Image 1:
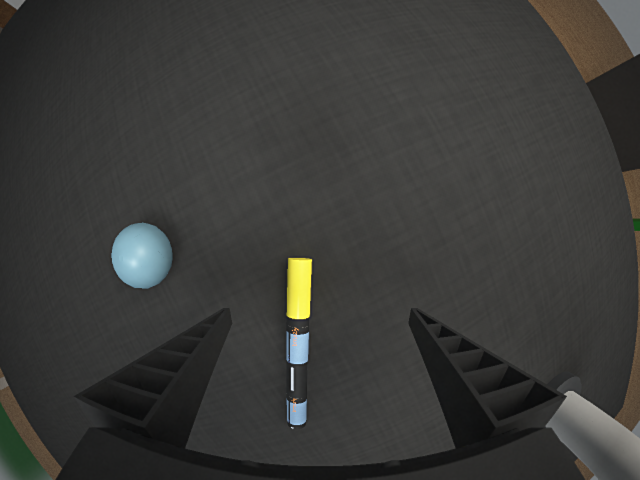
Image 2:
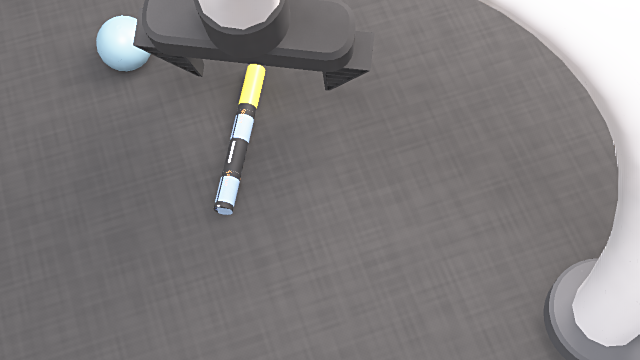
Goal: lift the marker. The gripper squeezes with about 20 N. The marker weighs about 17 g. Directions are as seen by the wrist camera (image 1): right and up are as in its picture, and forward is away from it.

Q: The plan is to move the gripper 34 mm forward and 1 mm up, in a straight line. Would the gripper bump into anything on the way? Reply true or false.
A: false

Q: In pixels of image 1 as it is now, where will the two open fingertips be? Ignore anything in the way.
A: (246, 301) and (394, 301)

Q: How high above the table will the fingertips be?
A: 10 mm
